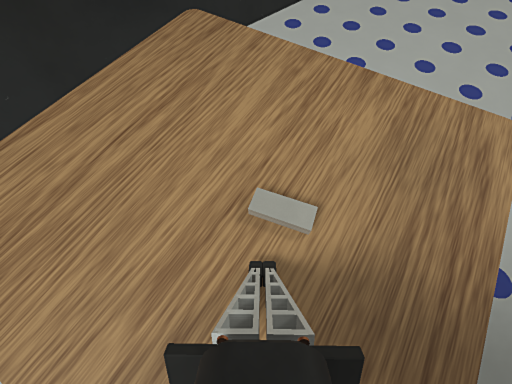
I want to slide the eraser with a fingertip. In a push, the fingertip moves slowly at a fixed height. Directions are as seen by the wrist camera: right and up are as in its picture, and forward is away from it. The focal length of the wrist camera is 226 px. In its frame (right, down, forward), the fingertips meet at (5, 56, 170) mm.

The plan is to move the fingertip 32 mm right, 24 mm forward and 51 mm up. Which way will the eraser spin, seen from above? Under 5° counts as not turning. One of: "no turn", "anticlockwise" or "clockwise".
anticlockwise
